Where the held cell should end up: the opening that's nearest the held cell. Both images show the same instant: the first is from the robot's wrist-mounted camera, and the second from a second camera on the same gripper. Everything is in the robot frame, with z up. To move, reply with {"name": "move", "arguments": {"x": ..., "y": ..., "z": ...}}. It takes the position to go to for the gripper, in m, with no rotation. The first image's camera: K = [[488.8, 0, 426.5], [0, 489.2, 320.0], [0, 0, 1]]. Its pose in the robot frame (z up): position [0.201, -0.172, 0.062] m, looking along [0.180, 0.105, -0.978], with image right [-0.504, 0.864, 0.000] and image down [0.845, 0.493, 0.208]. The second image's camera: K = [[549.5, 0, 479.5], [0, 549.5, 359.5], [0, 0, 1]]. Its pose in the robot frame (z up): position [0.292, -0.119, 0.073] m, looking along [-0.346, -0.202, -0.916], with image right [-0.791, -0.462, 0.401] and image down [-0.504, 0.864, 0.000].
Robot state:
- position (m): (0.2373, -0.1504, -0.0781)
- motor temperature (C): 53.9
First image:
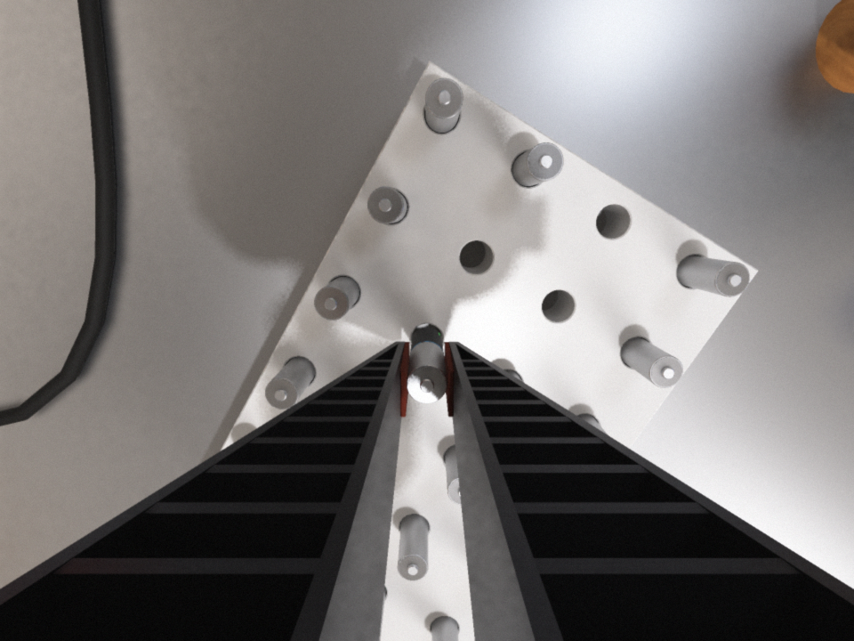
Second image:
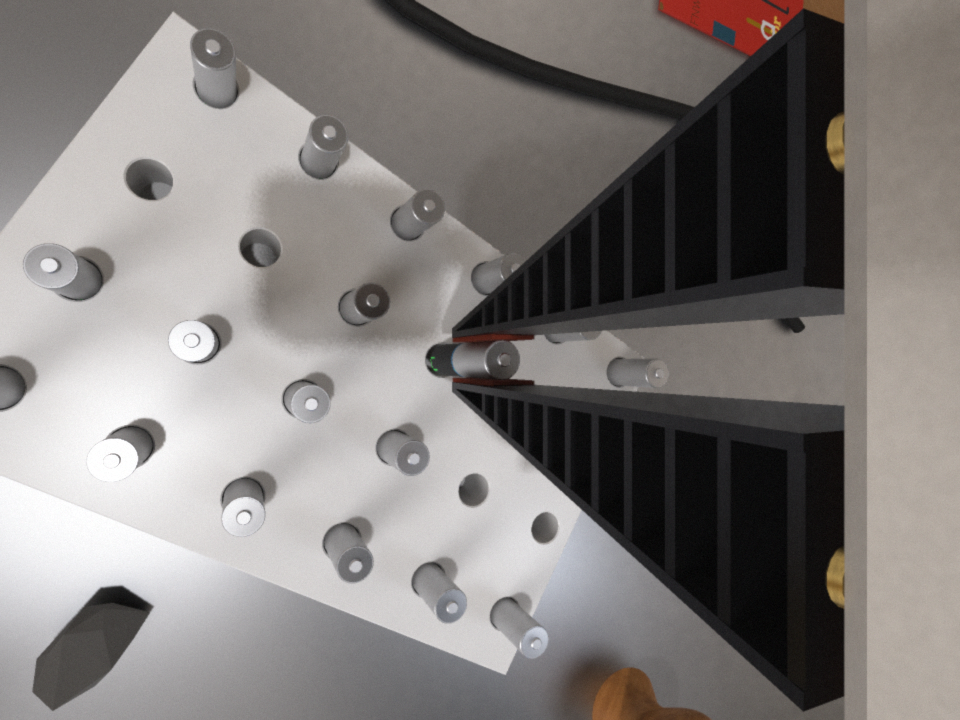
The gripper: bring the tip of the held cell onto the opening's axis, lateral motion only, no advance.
{"name": "move", "arguments": {"x": 0.2374, "y": -0.1504, "z": -0.0781}}

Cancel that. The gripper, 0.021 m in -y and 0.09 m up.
{"name": "move", "arguments": {"x": 0.2373, "y": -0.1714, "z": 0.0119}}
